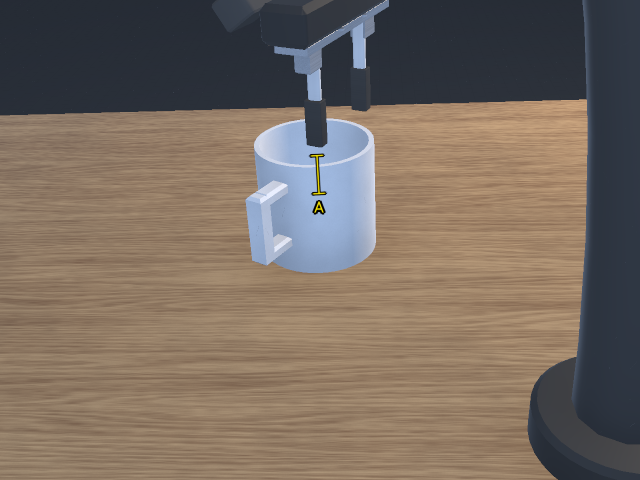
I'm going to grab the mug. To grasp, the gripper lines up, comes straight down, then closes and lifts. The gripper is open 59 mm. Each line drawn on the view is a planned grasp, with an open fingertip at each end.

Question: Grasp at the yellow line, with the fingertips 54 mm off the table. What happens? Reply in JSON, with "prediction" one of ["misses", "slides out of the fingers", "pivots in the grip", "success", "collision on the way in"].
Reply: {"prediction": "collision on the way in"}
